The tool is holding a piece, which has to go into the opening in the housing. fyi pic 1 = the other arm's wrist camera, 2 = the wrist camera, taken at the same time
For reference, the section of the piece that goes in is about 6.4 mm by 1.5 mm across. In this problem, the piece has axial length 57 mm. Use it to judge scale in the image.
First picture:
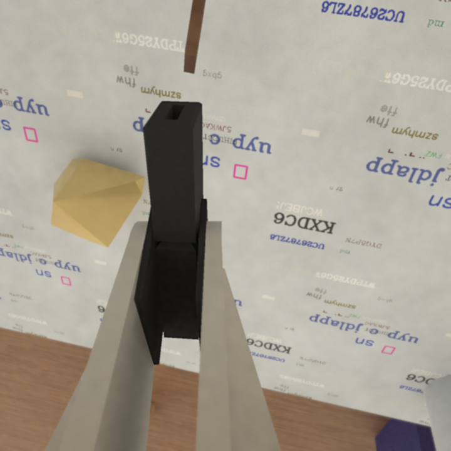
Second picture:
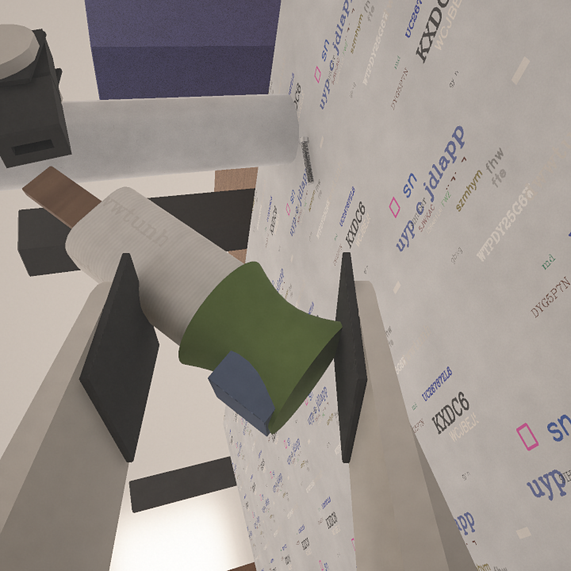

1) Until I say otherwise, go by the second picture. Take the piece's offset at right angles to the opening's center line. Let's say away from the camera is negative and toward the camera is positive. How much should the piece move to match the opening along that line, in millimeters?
+2.3 mm
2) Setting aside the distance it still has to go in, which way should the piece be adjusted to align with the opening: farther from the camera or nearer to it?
Nearer
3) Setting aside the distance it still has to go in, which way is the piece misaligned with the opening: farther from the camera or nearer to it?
Farther
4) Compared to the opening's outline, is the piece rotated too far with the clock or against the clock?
against
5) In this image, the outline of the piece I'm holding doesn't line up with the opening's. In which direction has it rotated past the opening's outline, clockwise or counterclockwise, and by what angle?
Counterclockwise, 8°.
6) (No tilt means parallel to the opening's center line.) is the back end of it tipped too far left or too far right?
right
